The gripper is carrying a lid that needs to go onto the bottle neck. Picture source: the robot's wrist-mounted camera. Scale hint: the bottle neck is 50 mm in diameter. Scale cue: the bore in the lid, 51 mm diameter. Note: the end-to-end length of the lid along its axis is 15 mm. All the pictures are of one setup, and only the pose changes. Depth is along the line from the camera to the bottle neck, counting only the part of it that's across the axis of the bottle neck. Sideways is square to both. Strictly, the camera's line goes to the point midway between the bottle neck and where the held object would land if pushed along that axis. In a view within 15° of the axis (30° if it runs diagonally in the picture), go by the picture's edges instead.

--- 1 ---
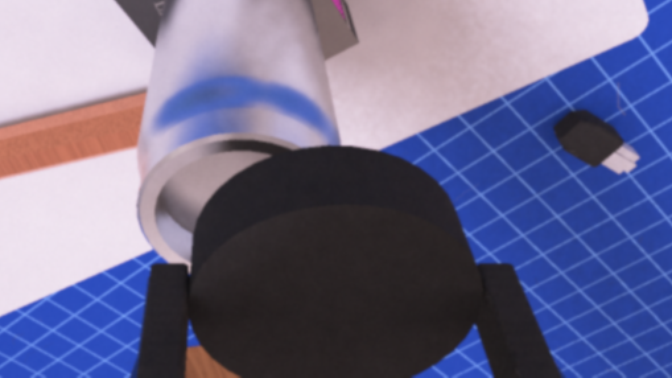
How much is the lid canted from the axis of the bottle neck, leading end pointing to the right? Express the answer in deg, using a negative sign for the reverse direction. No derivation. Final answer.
0
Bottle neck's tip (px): (239, 216)

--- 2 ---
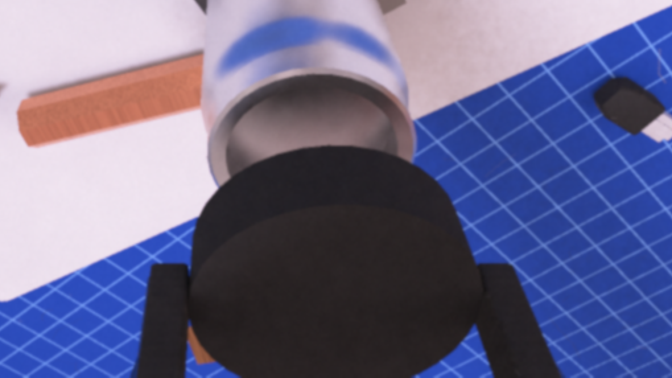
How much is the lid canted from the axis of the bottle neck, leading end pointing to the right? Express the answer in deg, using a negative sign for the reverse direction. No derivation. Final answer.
0
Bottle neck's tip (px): (311, 157)

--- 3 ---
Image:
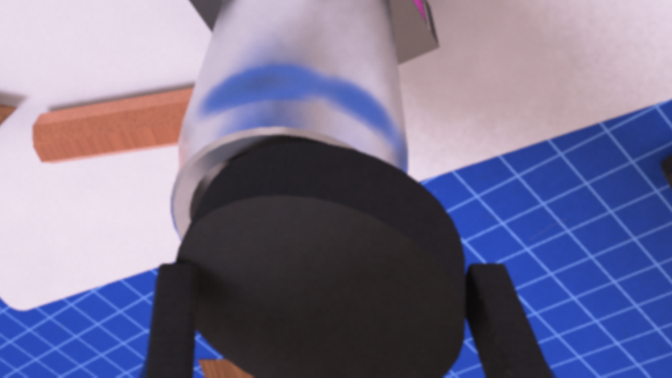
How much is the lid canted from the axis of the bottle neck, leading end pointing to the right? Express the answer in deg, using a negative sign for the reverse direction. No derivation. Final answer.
8
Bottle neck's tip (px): (284, 223)

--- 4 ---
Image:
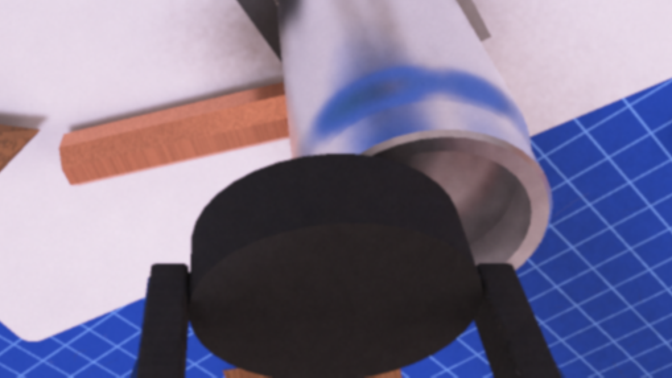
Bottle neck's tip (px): (430, 227)

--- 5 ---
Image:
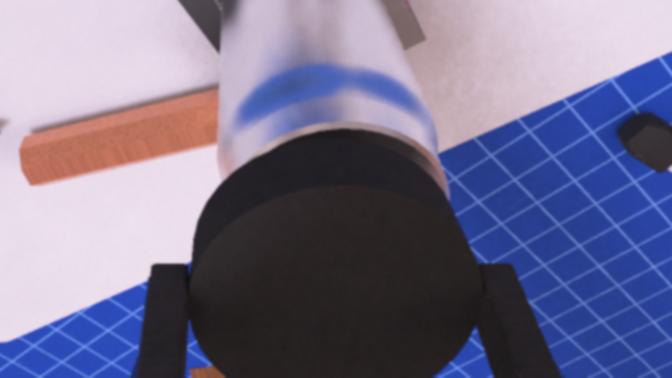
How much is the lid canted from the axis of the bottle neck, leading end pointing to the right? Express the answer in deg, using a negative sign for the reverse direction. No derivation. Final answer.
-1
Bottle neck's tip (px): (337, 214)

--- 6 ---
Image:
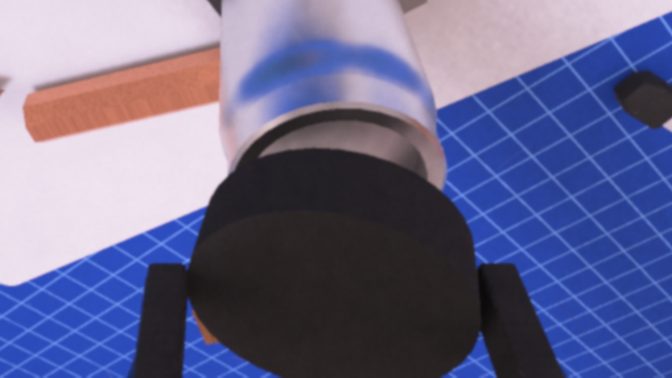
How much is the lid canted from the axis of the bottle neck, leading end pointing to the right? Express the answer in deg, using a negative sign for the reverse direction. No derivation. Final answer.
12
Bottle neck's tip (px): (336, 188)

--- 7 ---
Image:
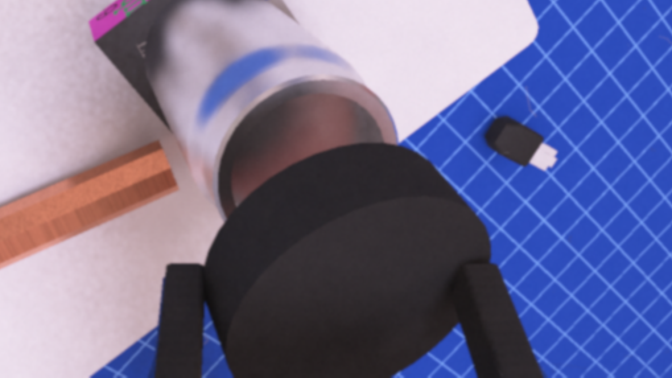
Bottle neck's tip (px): (310, 170)

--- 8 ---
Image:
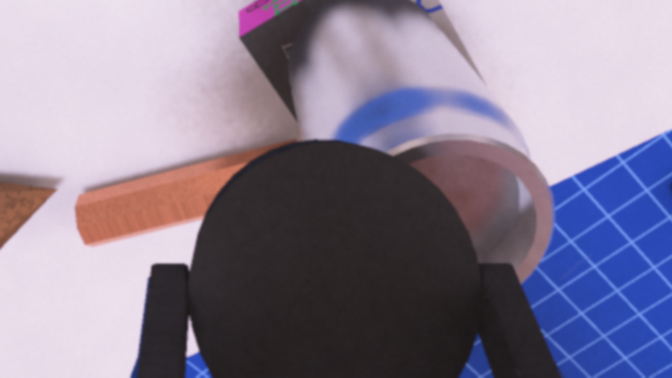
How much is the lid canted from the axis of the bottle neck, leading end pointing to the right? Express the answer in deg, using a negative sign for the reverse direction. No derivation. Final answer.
-9
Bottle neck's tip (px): (443, 234)
